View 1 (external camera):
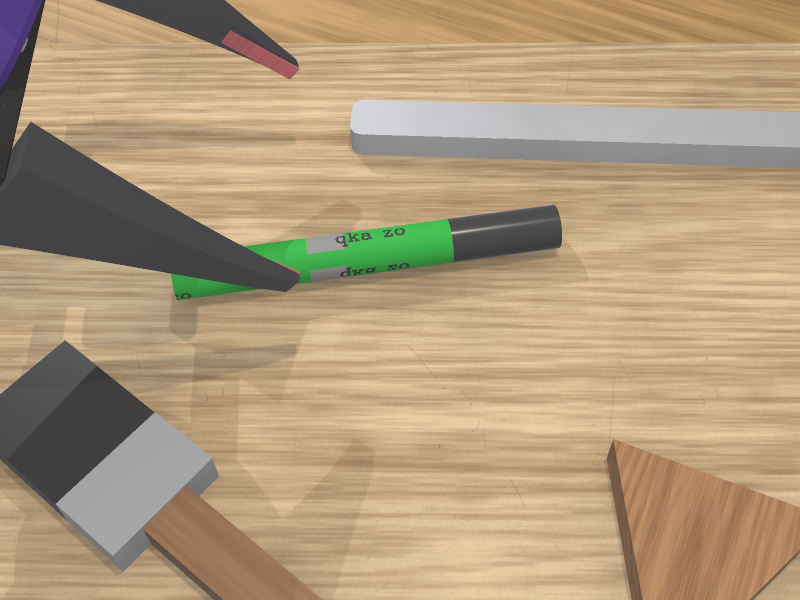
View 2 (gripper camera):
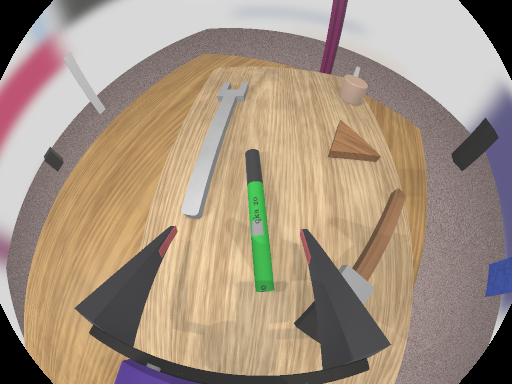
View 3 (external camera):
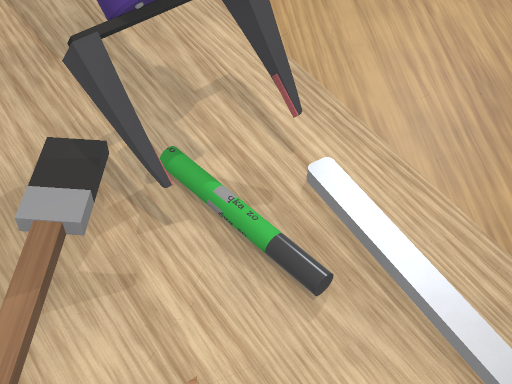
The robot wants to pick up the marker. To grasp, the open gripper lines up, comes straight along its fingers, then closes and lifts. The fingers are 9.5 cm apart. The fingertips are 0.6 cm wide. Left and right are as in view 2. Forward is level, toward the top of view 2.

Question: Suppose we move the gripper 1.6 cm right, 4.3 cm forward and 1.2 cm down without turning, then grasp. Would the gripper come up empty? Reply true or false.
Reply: true
